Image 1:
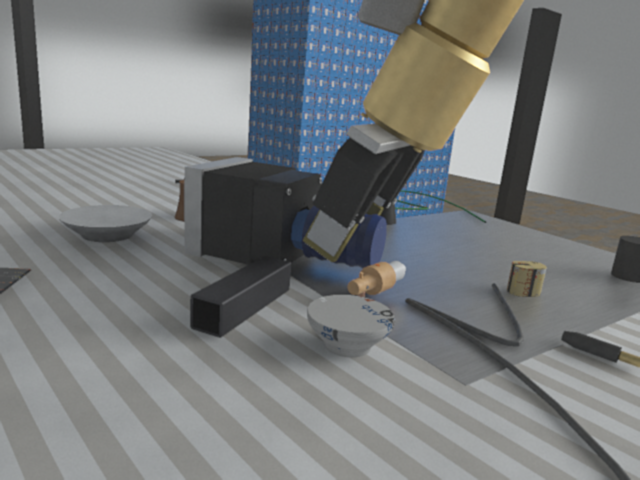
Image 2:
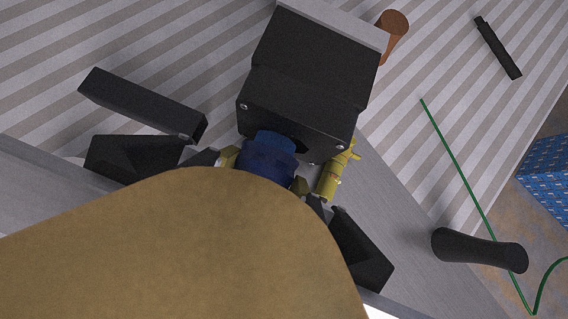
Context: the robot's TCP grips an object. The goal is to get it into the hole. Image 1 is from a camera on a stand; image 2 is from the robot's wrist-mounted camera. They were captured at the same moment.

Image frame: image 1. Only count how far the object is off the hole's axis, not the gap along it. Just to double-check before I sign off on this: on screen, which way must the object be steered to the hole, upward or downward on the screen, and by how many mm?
Upward, 2.0 mm
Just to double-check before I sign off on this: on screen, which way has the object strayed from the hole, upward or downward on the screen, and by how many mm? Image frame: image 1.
Downward, 2.0 mm
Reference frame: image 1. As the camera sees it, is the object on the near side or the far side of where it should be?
the near side
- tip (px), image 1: (299, 228)
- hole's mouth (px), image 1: (303, 226)
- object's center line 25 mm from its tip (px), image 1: (331, 234)
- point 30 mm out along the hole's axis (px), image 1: (340, 233)
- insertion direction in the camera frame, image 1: [-0.92, -0.18, 0.35]
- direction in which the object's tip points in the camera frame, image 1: [-0.92, -0.18, 0.35]
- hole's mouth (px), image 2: (286, 143)
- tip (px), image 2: (276, 140)
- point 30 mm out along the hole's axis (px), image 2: (271, 185)
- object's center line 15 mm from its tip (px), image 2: (268, 160)
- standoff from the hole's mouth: 0.5 mm
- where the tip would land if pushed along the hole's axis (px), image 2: (276, 139)
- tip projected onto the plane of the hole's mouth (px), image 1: (298, 228)
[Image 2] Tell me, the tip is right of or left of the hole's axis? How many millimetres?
left, 7.4 mm
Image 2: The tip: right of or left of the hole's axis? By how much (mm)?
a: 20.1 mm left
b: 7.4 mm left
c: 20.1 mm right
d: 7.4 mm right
b
